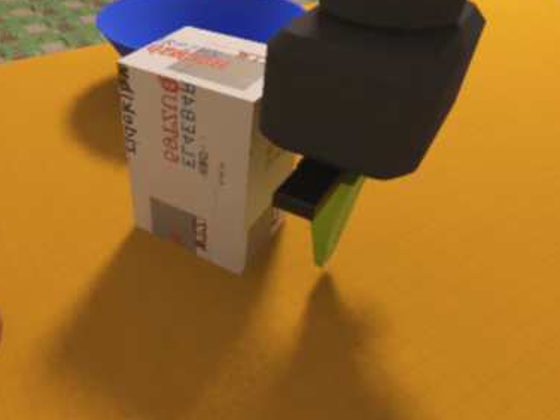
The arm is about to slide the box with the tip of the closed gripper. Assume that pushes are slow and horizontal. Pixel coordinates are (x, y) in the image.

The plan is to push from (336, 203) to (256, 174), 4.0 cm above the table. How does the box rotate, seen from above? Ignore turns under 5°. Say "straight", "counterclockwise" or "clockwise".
straight
